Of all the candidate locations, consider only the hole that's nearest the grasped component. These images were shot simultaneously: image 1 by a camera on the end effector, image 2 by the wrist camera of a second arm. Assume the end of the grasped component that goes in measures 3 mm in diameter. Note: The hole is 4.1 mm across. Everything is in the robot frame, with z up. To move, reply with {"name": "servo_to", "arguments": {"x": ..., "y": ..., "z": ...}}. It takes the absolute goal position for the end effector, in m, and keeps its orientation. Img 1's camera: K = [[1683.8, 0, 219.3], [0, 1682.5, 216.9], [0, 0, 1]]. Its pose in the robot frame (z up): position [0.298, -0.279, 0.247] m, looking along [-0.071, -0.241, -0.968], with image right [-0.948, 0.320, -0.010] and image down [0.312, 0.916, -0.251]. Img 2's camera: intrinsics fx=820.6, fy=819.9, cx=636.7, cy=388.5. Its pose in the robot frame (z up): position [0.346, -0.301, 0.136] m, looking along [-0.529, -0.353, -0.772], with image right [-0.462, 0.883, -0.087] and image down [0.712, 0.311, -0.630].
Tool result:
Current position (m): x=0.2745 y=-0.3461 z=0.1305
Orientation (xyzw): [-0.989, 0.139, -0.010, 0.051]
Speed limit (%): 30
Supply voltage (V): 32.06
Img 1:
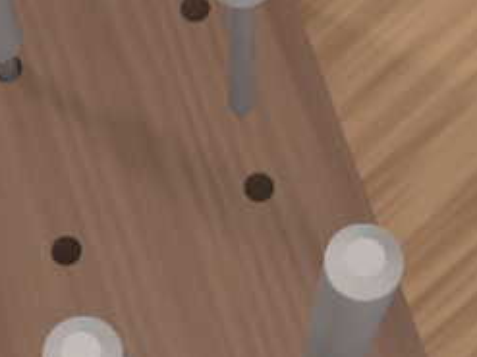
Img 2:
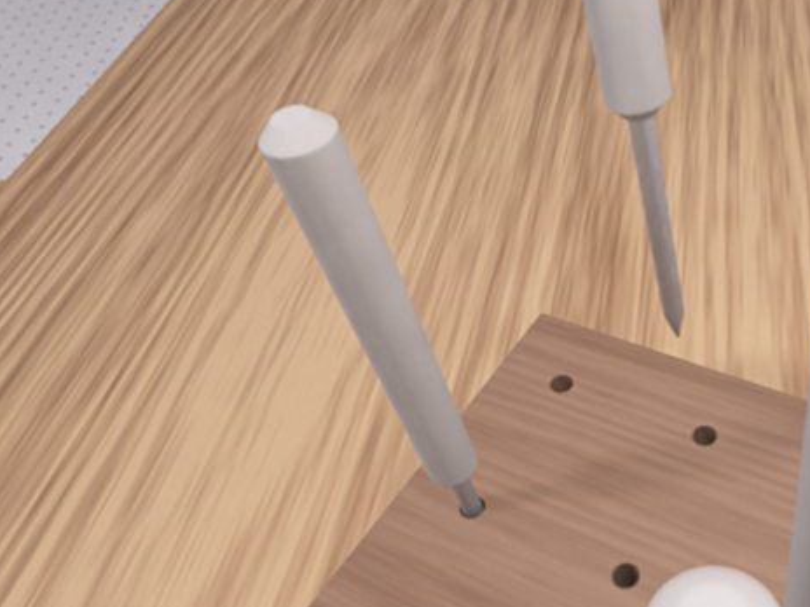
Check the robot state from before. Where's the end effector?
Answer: x=0.2745 y=-0.3461 z=0.1305
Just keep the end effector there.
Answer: {"name": "servo_to", "arguments": {"x": 0.2745, "y": -0.3461, "z": 0.1305}}
